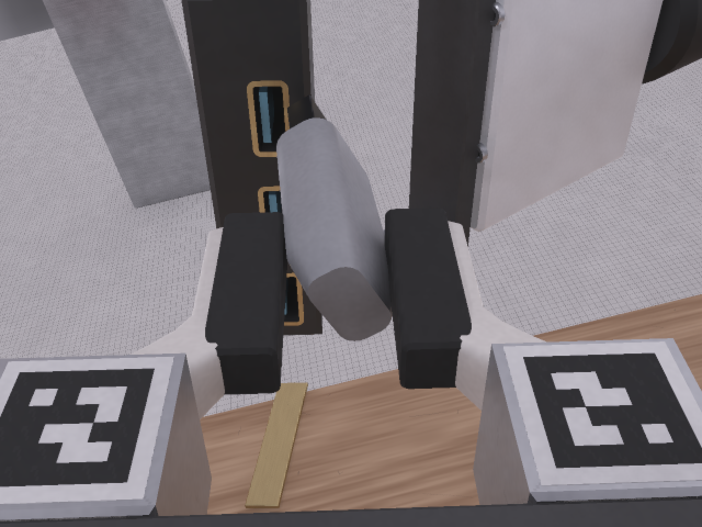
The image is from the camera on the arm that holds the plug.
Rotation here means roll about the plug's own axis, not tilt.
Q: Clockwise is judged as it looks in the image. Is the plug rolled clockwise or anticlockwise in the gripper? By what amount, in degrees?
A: 28.6 deg anticlockwise
